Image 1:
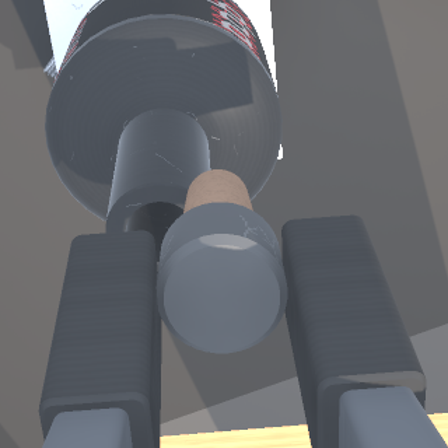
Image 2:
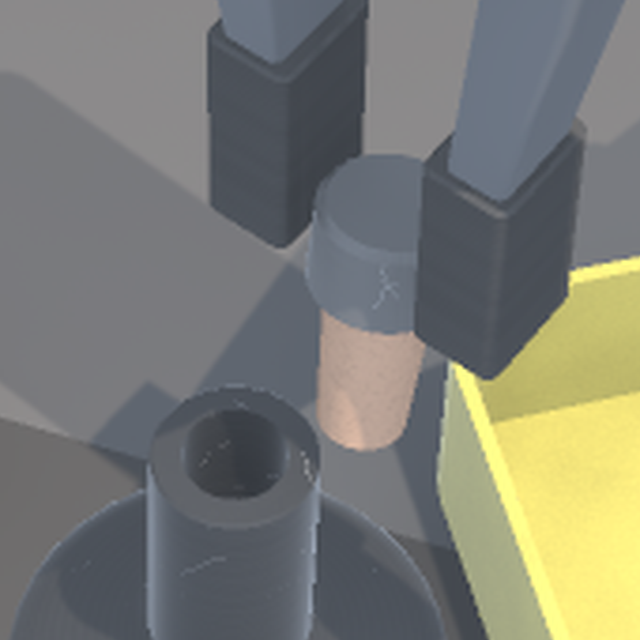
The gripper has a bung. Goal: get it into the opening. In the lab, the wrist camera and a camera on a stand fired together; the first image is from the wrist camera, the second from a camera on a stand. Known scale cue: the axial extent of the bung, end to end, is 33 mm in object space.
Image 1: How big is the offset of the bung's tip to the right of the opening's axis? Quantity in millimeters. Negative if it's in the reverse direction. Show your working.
Leading end at [217, 198], opening at [160, 232]
Gap along the axis ≈ 6.1 mm
Pushed straight in, it lands at [216, 180]
Its miss has a component of 56.7 px right
Scale that way ≈ 5.9 px/mm
Offset = 56.7 / 5.9 = 9.6 mm
=> 9.6

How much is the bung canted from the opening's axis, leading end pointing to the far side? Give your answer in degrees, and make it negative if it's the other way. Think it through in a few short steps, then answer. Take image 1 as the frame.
Leading end at [217, 198]
30 mm back along its center line: [221, 286]
If it were straight, that would be at [227, 312]
The difference has a component of 24.3 px to the near side
At about 6.65 px/mm, that's 24.3 / 6.65 = 3.7 mm
Its rear end leans asin(3.7 / 30) = 7° that way, so its leading end points to the far side
=> 7

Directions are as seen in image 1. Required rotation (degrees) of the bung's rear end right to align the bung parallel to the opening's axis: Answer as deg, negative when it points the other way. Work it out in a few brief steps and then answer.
Leading end at [217, 198]
30 mm back along its center line: [221, 286]
If it were straight, that would be at [227, 312]
The difference has a component of 6.2 px left
At about 7.92 px/mm, that's 6.2 / 7.92 = 0.8 mm
Its rear end leans asin(0.8 / 30) = 2° that way, so its leading end points right
=> 2

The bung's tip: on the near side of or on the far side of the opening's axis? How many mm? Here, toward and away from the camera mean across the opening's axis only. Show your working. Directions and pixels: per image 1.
Image 1: leading end at [217, 198], opening at [160, 232]
Image 2: leading end at [361, 415], opening at [235, 454]
Let g be the gap along the axis, d the offset away from image 1's camera, and s the offset to the right in image 1
s ≈ 9.6 mm
In image 1 it looks -5.7 mm out along the axis: 0.51 g + 0.86 d - 0.06 s = -5.7
In image 2 it looks 4.6 mm out along the axis: 0.57 g - 0.63 d - 0.53 s = 4.6
Solving: g = 6.3 mm, d = -9.7 mm
=> 9.7 mm to the near side
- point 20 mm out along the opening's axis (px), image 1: [157, 301]
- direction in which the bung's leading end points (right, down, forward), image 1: [-0.01, -0.25, 0.97]
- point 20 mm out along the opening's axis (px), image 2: [238, 346]
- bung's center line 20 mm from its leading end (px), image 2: [380, 289]
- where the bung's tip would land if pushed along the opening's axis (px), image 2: [359, 447]
